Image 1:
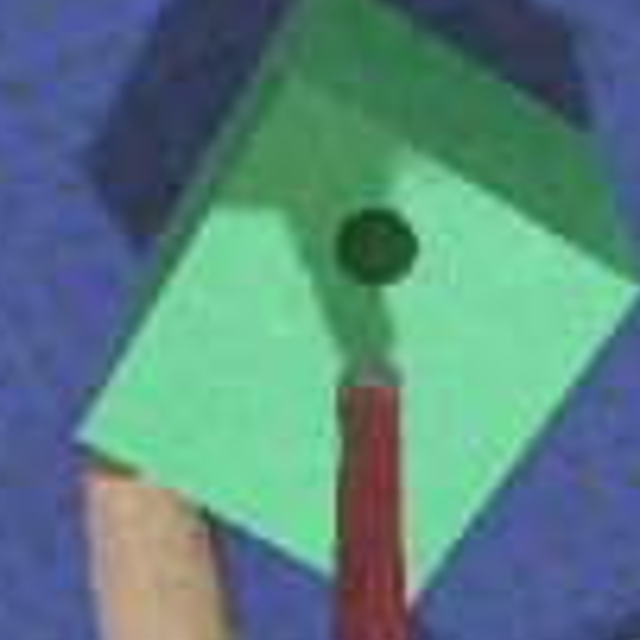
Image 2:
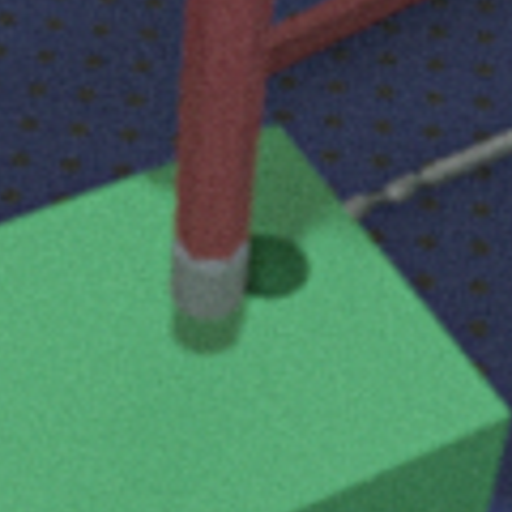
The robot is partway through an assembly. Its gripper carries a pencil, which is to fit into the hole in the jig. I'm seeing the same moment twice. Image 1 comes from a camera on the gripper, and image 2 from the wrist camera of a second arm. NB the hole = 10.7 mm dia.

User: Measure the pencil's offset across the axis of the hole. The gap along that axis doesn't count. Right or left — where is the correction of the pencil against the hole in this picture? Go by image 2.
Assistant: Right
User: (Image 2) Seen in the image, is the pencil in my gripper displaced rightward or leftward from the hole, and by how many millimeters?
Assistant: Leftward, 6.9 mm
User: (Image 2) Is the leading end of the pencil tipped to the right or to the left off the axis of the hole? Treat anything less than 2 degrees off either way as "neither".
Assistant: neither
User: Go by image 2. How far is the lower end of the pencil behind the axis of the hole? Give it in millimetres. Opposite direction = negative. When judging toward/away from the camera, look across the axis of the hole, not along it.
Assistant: -13.1
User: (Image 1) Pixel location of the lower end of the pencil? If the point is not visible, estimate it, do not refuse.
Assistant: (369, 381)
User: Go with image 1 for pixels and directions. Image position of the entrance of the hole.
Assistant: (376, 248)
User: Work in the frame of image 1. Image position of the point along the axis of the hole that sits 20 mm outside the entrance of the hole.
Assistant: (373, 305)
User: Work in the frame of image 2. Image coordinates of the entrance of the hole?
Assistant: (266, 266)
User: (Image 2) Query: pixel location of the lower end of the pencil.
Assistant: (205, 295)
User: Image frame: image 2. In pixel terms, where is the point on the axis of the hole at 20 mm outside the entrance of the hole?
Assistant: (277, 150)
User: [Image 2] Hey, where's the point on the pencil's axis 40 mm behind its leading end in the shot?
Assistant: (227, 37)
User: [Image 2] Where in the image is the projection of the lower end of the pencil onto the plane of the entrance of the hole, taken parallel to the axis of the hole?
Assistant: (202, 345)
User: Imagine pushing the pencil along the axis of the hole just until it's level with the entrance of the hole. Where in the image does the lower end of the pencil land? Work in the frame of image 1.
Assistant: (371, 354)
